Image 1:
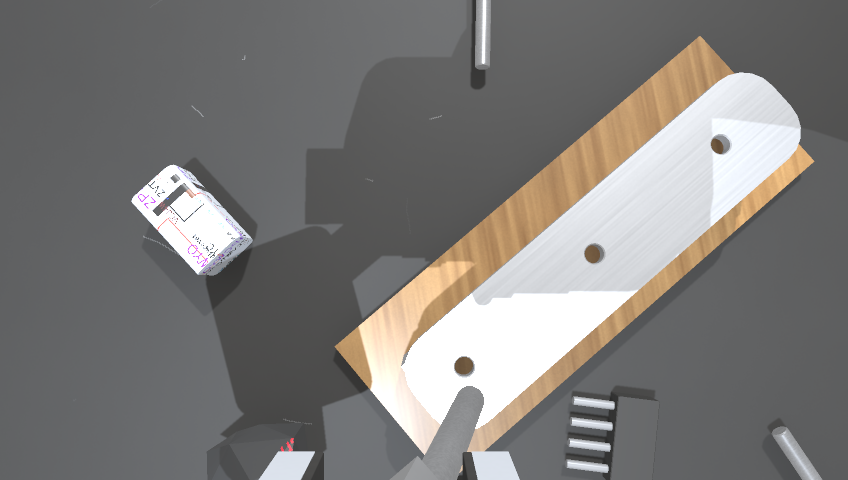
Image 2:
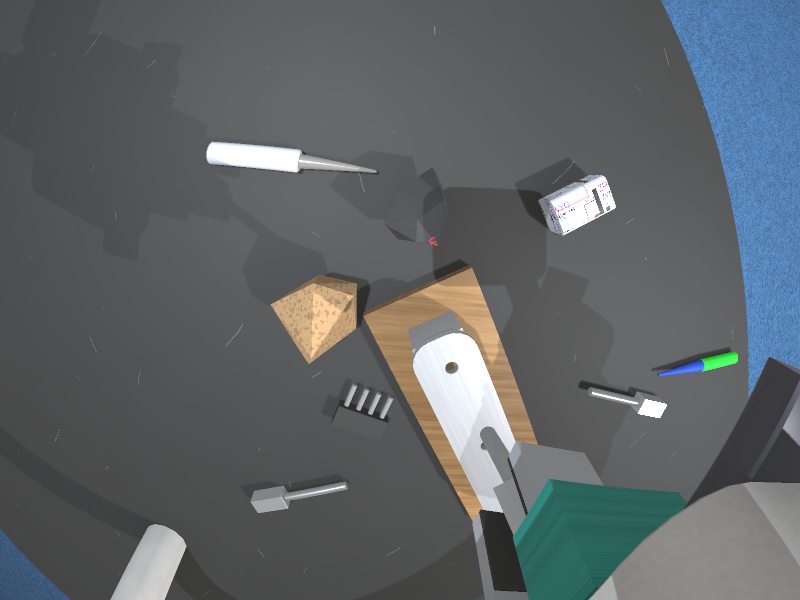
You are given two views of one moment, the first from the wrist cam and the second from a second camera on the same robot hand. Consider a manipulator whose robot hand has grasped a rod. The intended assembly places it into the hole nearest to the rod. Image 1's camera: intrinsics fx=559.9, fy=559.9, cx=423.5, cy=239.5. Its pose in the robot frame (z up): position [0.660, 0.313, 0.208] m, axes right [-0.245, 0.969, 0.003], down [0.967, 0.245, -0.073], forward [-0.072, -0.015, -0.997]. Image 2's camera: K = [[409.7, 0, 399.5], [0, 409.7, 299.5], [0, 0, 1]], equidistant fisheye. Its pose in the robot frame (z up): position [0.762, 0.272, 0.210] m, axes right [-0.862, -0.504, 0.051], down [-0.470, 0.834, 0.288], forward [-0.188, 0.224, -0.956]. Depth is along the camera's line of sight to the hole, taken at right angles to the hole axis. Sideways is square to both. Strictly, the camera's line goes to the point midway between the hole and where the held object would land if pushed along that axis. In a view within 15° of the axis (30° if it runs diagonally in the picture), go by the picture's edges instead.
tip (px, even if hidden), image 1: [470, 399]
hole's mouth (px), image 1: [464, 366]
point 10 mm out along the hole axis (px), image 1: [466, 371]
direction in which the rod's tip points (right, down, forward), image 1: [0.23, -0.05, 0.97]
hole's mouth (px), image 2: [451, 368]
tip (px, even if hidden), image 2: [487, 433]
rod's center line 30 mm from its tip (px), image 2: [506, 466]
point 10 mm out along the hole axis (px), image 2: [455, 377]
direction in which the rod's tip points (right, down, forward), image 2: [0.01, -0.03, 1.00]
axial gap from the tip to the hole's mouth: 62.0 mm
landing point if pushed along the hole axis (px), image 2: [458, 363]
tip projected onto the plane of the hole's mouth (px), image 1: [454, 358]

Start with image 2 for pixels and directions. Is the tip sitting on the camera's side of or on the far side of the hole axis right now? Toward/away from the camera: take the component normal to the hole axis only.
camera's side

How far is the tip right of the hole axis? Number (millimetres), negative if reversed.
4.0

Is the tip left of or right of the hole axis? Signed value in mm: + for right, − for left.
4.0

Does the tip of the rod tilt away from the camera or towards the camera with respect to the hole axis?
away
